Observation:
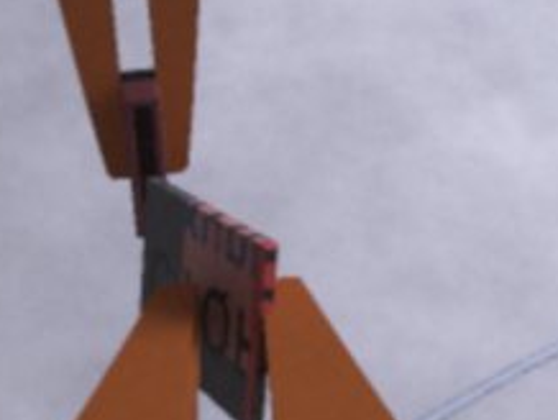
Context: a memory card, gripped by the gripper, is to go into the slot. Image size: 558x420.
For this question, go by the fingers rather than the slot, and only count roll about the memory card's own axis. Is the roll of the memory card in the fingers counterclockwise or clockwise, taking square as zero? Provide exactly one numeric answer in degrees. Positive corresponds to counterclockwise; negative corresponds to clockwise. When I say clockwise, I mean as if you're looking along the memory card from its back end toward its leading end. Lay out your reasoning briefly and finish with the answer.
Across its leading end, its midline runs from (143, 332) to (152, 177)
Square in the fingers, that would run from (155, 329) to (140, 179)
So it's rolled about 9° clockwise
So: -9

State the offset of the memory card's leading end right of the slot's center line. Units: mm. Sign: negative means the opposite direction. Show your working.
Leading end at (148, 256), slot at (147, 169)
Gap along the axis ≈ 51.2 mm
Pushed straight in, it lands at (138, 147)
Its miss has a component of 7.0 px left
Scale that way ≈ 5.07 px/mm
Offset = 7.0 / 5.07 = 1.4 mm
So: -1.4

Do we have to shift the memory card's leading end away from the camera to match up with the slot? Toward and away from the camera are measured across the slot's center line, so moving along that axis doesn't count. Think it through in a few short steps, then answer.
Leading end at (148, 256), slot at (147, 169)
Gap along the axis ≈ 51.2 mm
Pushed straight in, it lands at (138, 147)
Its miss has a component of 22.6 px towards the camera
Scale that way ≈ 4.79 px/mm
Offset = 22.6 / 4.79 = 4.7 mm
So: yes

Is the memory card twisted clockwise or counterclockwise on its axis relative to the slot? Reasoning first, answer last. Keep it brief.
Across its leading end, its midline runs from (143, 332) to (152, 177)
Matched to the slot, that would run from (156, 329) to (139, 179)
So it's rolled about 10° clockwise
So: clockwise

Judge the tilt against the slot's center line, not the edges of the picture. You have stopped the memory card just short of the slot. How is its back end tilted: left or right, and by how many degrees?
Right, 24°

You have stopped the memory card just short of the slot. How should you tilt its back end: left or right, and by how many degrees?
Left, 24°

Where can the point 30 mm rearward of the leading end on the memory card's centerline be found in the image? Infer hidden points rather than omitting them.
(255, 334)

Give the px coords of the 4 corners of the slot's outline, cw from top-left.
(131, 108), (151, 106), (163, 228), (144, 230)

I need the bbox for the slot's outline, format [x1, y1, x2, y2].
[131, 106, 163, 230]

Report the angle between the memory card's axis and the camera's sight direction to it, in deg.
32 degrees

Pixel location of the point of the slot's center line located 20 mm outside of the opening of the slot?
(151, 206)

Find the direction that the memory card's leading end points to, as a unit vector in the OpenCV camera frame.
[-0.48, -0.22, 0.85]

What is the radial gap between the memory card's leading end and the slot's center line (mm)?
4.9 mm
